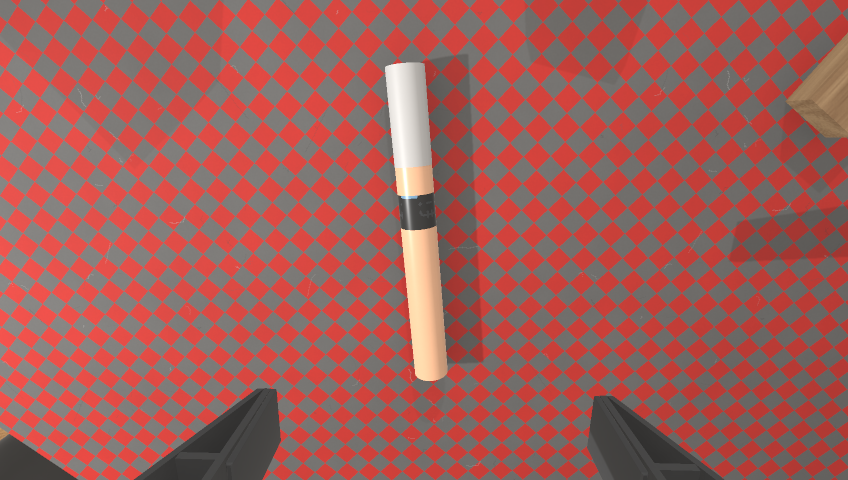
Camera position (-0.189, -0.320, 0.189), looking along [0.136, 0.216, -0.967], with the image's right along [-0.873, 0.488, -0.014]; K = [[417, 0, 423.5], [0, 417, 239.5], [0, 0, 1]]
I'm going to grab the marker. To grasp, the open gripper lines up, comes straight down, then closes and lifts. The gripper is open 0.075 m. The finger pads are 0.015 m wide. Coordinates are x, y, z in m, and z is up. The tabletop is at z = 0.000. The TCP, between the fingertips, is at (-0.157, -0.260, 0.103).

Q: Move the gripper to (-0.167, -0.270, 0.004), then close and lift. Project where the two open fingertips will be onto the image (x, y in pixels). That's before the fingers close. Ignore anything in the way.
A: (360, 249) and (522, 252)

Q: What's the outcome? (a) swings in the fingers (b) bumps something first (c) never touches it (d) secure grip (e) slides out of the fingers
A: d

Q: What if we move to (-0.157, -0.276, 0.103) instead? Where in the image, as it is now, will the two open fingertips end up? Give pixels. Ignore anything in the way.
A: (241, 364) and (563, 371)
